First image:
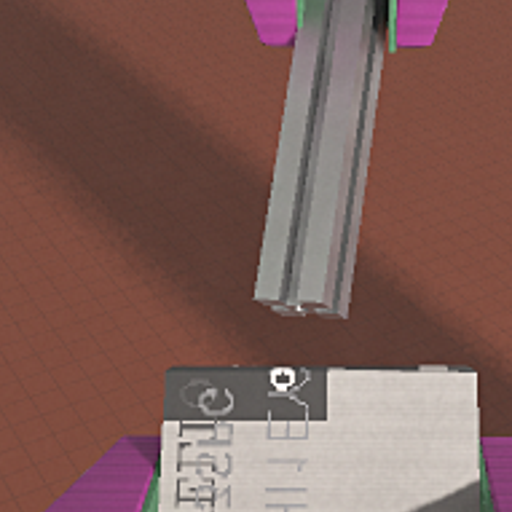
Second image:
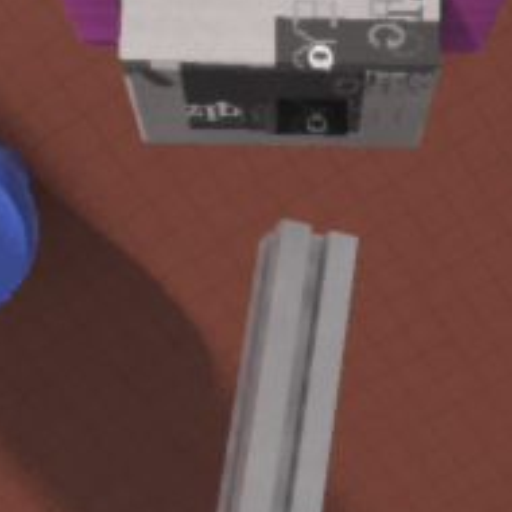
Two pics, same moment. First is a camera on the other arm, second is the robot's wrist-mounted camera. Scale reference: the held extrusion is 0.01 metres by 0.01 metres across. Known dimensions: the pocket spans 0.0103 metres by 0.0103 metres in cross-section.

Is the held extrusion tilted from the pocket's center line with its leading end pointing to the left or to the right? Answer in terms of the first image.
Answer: Left

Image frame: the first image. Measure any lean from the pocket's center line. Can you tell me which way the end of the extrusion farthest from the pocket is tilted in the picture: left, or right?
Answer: Right

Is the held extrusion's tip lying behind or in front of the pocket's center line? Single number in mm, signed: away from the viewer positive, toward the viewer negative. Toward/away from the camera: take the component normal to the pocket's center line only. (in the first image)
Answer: 12

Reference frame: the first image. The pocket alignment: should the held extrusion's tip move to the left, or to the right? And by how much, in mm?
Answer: 0 mm

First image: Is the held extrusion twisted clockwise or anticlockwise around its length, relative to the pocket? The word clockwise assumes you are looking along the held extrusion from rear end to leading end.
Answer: Clockwise
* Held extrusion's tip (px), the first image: (301, 309)
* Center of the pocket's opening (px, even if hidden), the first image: (298, 380)
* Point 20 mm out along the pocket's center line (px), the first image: (301, 227)
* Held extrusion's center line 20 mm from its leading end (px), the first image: (321, 173)
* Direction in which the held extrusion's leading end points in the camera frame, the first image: [-0.13, 0.95, -0.27]
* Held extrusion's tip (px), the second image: (307, 238)
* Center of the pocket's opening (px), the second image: (307, 117)
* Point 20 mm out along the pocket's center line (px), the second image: (305, 273)
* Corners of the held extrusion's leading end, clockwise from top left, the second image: (259, 239), (284, 218), (357, 237), (329, 257)
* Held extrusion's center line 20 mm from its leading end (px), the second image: (286, 388)
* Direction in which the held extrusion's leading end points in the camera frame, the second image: [0.13, -0.96, 0.26]
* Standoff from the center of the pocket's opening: 12 mm
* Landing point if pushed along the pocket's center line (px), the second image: (308, 156)
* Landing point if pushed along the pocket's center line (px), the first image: (299, 392)
